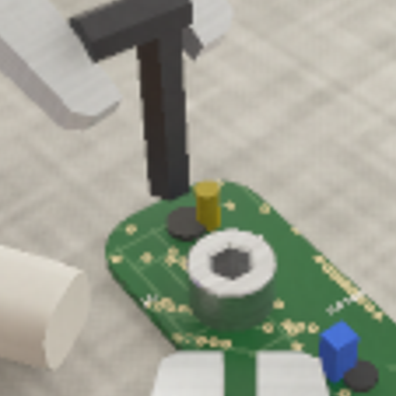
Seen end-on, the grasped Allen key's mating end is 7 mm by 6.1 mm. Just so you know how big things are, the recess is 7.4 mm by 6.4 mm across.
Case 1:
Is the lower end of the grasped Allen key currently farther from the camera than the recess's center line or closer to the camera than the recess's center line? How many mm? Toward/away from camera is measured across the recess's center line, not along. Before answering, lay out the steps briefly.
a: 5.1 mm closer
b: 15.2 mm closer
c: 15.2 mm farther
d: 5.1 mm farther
Bottom at (169, 187), recess at (231, 260)
Gap along the axis ≈ 22.6 mm
Pushed straight in, it lands at (176, 286)
Its miss has a component of 23.4 px closer to the camera
Scale that way ≈ 4.59 px/mm
Offset = 23.4 / 4.59 = 5.1 mm
So: a

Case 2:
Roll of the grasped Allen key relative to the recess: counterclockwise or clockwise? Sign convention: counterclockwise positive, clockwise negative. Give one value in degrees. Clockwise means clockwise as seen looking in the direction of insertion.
-3
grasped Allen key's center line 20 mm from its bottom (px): (162, 83)
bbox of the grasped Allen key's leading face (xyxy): [152, 174, 187, 201]
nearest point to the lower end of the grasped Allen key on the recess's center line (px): (228, 161)
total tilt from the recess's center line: 0°
